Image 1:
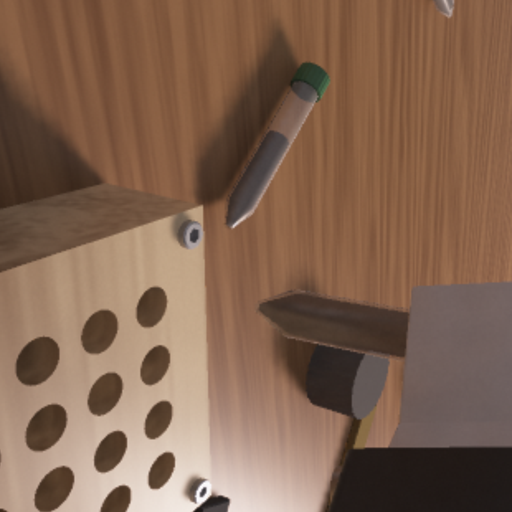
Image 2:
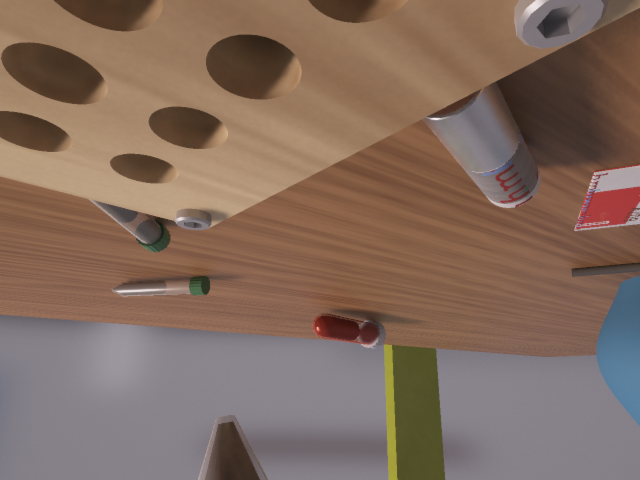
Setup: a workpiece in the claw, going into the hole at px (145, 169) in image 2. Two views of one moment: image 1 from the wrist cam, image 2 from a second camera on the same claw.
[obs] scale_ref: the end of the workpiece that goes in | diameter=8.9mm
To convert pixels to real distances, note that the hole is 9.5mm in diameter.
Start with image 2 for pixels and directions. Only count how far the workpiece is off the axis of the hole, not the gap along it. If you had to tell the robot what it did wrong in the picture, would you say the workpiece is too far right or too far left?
I'd say it's too far right.

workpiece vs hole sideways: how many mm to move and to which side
14.1 mm, left

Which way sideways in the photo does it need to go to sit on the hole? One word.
left

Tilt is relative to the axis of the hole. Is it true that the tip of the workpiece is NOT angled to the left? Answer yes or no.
no

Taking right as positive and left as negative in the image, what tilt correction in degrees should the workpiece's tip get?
9°
